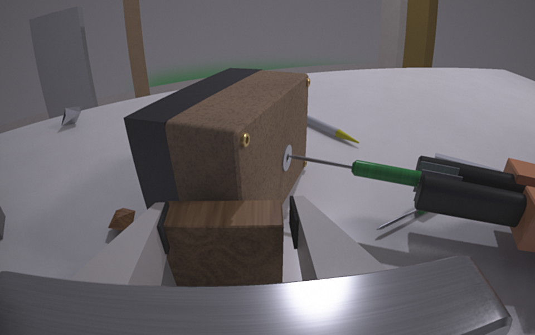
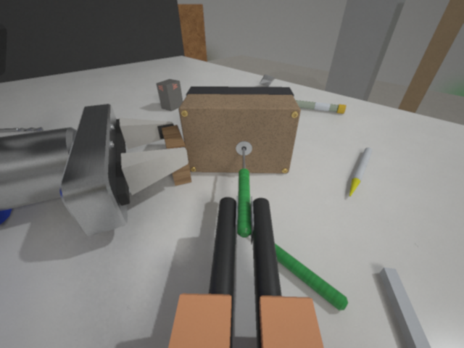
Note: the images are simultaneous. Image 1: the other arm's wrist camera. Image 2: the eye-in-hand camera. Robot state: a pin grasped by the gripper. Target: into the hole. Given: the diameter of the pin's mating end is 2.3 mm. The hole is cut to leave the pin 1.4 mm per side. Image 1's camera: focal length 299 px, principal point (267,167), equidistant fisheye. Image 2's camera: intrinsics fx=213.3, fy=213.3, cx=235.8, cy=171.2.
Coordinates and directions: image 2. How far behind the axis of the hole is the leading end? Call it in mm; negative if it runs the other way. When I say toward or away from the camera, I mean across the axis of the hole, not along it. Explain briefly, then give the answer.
Image 2: leading end at (243,147), hole at (244,148)
Image 1: leading end at (287,155), hole at (287,158)
Let g be the gap along the axis, d the offset away from image 2's camera, and s the offset to the right in image 2
s ≈ -0.2 mm
In image 2 it looks -1.2 mm out along the axis: 0.53 g + 0.85 d = -1.2
In image 1 it looks -0.1 mm out along the axis: 0.96 g + 0.14 d + 0.23 s = -0.1
Solving: g = 0.2 mm, d = -1.5 mm
Answer: -1.5
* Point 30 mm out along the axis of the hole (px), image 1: (337,166)
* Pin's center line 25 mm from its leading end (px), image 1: (329,163)
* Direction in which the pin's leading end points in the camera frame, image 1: [-0.93, -0.17, 0.33]
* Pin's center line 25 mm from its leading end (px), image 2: (243,162)
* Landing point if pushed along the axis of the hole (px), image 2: (243,147)
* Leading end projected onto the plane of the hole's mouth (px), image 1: (287,155)
